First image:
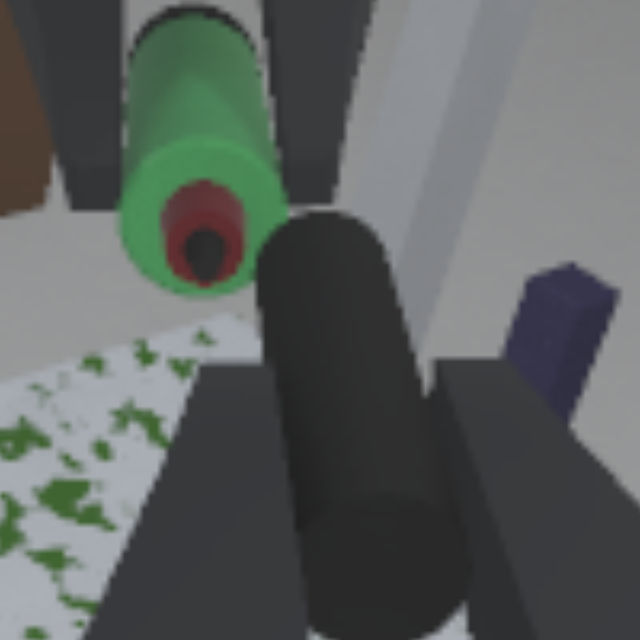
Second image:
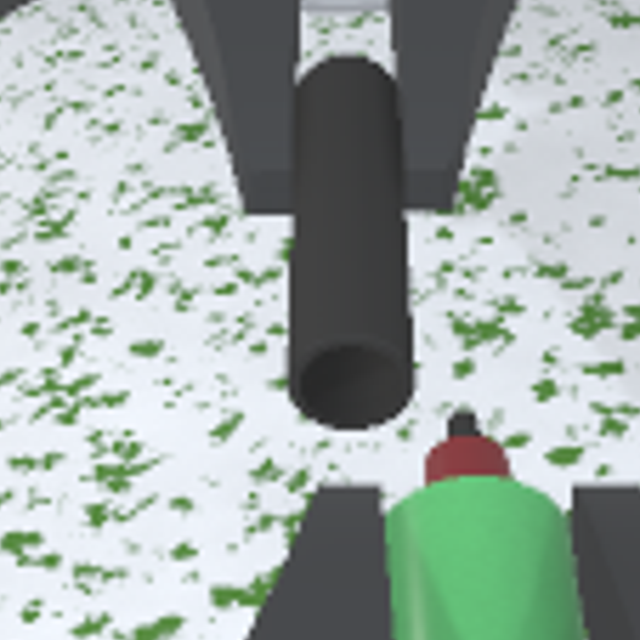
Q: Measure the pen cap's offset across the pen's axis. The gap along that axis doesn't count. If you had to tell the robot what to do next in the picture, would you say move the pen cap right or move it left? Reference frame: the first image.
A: I'd say move it left.
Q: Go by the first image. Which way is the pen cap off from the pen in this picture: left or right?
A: right
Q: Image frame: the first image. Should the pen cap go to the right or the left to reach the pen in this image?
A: The left
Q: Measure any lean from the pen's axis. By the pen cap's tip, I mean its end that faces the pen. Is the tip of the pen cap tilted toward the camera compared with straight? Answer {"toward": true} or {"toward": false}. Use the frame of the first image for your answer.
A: {"toward": true}
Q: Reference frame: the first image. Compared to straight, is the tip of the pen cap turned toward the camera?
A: Yes
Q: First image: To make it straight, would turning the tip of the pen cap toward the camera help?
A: No
